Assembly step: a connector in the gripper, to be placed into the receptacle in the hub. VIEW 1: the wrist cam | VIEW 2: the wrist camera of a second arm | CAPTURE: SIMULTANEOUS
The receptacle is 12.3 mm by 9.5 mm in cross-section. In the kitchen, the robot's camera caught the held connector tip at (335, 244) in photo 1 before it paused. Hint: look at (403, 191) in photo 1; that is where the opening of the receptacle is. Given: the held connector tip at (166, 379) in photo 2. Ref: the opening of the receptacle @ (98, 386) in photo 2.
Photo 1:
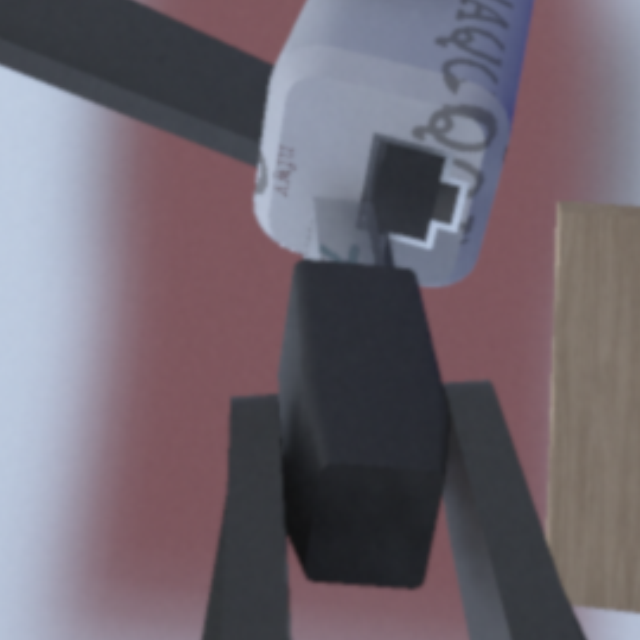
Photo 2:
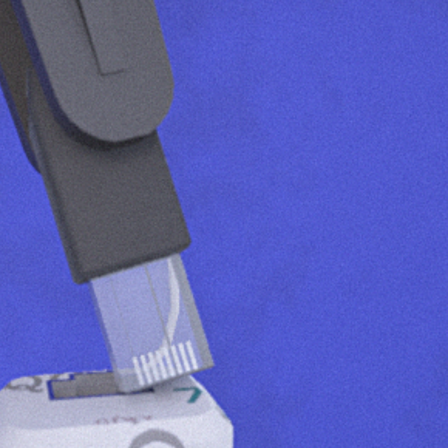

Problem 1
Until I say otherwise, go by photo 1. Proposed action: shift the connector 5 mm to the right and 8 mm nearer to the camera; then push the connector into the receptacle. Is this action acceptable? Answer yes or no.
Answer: No. Tilt the connector's tail end 14° to the left and 14° further from the camera, pivoting on its leading end. Then make that move, and push it straight in.
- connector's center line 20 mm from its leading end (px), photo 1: (350, 354)
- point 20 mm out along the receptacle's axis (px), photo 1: (366, 323)
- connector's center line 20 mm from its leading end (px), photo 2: (120, 230)
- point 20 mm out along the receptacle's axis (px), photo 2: (91, 238)
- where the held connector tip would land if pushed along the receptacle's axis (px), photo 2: (166, 395)
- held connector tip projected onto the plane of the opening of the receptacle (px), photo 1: (339, 231)
